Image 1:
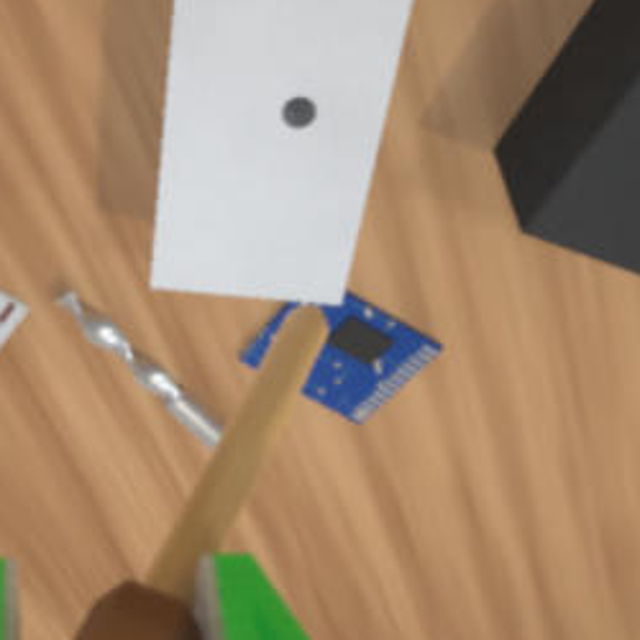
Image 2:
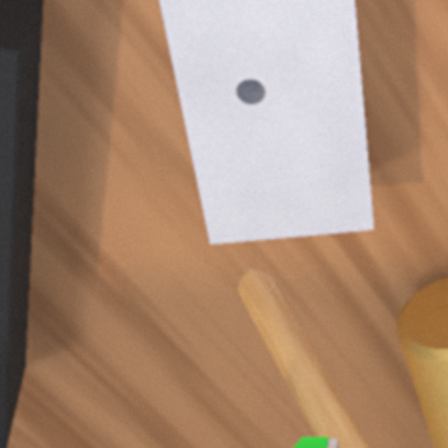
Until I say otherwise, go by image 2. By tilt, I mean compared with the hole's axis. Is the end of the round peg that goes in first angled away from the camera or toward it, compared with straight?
away

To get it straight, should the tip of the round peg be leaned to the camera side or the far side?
Lean it 3.8° to the camera side.

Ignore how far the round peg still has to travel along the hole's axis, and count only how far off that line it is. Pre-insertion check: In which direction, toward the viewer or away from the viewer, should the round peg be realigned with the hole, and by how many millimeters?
Toward the viewer, 1 mm

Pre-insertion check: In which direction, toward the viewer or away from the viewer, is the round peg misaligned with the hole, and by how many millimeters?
Away from the viewer, 1 mm

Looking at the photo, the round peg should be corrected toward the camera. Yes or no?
Yes

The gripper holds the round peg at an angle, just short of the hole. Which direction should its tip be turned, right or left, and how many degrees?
Right, 18.1 degrees

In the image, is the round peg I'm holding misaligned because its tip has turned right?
No

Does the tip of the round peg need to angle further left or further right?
Further right
